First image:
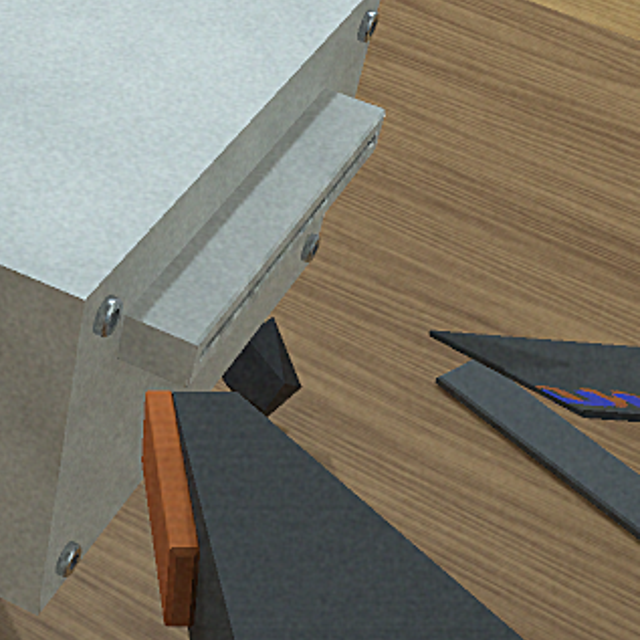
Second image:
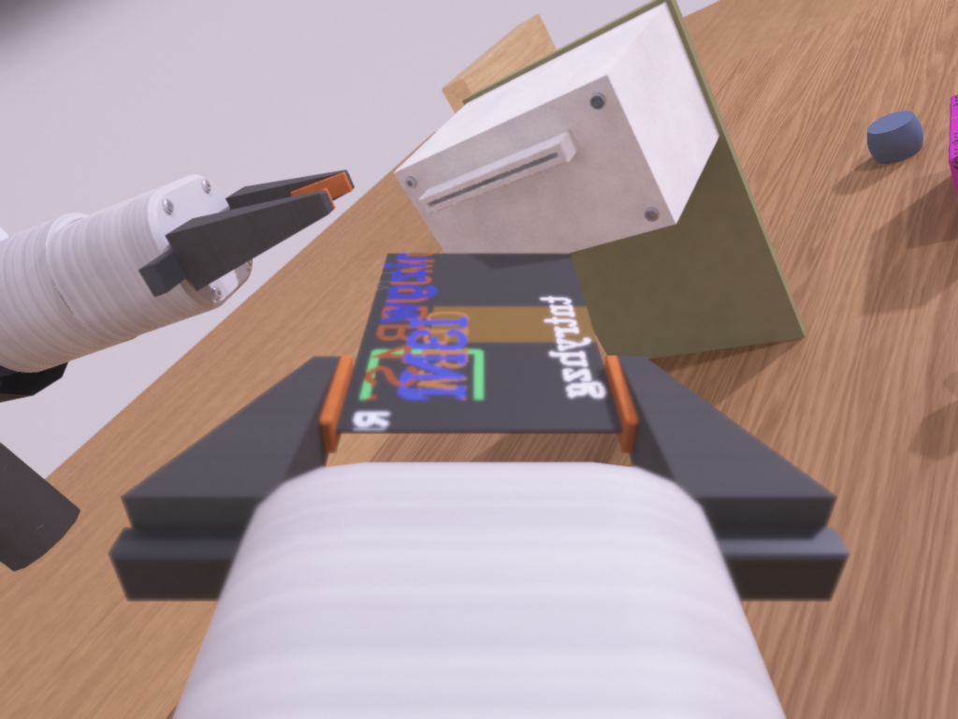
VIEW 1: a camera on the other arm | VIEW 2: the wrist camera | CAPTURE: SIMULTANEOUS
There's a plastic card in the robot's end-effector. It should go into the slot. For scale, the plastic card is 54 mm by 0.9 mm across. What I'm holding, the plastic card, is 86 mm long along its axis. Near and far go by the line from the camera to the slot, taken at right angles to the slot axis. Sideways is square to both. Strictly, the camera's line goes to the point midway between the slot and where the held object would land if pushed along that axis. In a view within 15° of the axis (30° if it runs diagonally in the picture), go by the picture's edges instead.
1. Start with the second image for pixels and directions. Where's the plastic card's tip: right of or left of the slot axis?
right

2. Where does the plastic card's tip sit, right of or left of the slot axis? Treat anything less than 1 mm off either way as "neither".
right

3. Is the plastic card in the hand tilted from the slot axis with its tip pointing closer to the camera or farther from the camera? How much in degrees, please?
28° farther

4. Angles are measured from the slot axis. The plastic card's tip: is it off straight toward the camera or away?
Away, by 28°.

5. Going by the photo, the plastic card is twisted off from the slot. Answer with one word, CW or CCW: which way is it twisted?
CW

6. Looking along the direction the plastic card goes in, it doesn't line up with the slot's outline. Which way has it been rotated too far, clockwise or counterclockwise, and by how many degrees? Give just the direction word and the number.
clockwise 31

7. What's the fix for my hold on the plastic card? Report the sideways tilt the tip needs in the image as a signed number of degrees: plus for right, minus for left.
13°

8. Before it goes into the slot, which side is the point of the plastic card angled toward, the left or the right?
It's angled toward the left.
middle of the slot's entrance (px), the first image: x=296, y=237
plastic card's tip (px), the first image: x=495, y=368
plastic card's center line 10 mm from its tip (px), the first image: x=574, y=374
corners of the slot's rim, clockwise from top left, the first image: x=373, y=136, x=371, y=145, x=204, y=356, x=206, y=346
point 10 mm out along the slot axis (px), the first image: x=373, y=266
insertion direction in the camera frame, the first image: [-0.86, -0.39, 0.33]
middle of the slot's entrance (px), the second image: x=487, y=182
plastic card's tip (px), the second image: x=478, y=254
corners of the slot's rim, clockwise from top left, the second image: x=428, y=203, x=553, y=153, x=556, y=157, x=430, y=206
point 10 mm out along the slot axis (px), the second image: x=473, y=198
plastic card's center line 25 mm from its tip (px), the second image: x=478, y=290
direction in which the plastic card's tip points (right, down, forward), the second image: [0.00, -0.52, 0.85]
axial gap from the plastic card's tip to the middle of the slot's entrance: 27 mm
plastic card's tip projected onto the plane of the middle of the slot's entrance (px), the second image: x=515, y=207
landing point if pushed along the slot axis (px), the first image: x=293, y=287
